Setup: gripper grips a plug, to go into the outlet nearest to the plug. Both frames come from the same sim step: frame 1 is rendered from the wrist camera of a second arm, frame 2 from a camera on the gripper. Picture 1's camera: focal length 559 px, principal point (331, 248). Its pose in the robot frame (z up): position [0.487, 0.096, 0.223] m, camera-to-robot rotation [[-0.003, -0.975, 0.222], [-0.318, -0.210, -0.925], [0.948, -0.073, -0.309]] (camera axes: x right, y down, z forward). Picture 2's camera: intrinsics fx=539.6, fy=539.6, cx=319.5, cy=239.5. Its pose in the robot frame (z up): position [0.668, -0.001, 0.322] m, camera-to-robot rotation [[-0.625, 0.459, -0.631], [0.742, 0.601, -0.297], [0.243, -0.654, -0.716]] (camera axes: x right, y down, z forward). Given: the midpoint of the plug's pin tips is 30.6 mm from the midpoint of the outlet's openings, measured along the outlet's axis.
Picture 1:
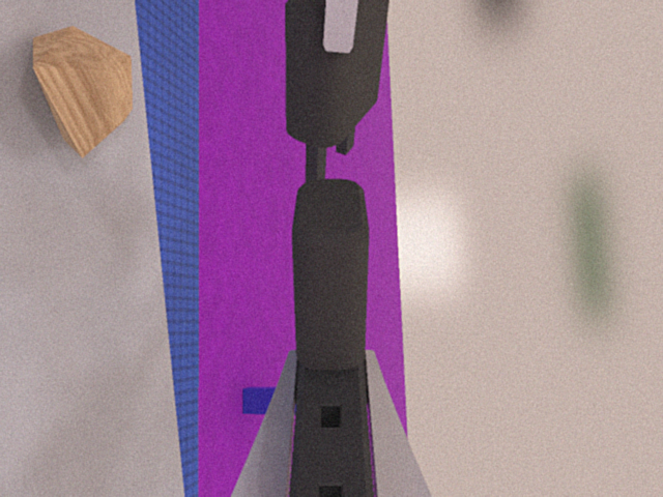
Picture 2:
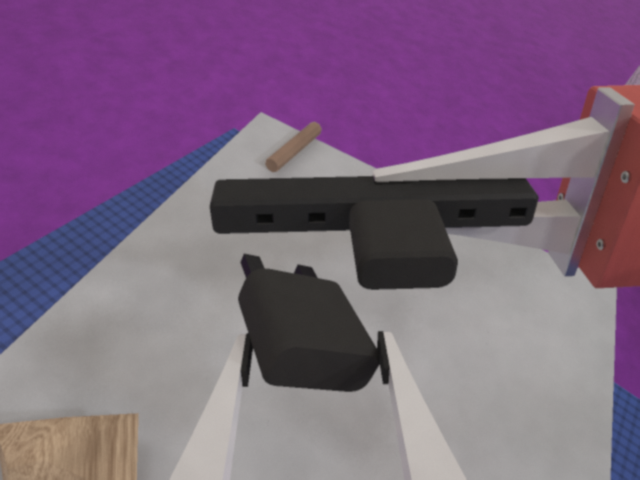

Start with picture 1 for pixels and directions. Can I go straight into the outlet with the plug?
No. Tilt the plug's rear end 3 deg left and 16 deg to the far side, pivoting on its tip. Roll it 26 deg counterclockwise, as seen from its rear end. Move the plug 5.2 mm to the near side. Then guide it straight in.

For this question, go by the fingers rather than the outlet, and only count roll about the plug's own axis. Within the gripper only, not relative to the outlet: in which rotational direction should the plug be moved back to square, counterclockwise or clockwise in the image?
Counterclockwise

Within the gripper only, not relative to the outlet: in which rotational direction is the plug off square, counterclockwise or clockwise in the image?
Clockwise

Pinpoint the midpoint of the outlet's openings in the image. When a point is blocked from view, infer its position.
(330, 256)

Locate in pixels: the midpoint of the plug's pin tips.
(330, 166)

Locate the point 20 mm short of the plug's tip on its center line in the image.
(333, 112)

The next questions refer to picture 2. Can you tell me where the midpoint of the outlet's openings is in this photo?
(290, 218)

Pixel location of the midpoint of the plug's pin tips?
(276, 263)

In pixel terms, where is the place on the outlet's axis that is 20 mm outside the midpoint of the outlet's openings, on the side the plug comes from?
(290, 246)

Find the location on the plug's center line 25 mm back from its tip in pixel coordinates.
(295, 304)

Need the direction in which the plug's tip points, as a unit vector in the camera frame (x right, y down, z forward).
[-0.31, -0.51, 0.80]

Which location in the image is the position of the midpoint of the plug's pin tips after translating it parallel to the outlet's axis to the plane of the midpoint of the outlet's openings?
(278, 219)

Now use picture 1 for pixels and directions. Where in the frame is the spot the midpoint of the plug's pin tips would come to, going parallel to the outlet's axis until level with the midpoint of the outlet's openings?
(330, 249)

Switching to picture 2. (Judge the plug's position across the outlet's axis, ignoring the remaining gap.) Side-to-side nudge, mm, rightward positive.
5.2 mm

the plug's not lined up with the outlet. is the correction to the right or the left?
to the right
